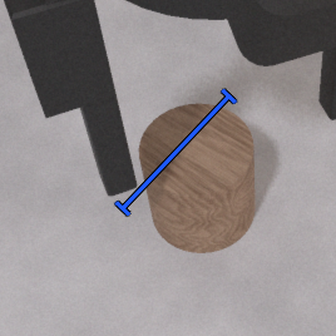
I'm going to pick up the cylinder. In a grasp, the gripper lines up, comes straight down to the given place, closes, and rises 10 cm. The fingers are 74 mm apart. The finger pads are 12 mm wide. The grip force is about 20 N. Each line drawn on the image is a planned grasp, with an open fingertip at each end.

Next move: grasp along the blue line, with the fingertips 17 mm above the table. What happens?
It slips out as the fingers close.
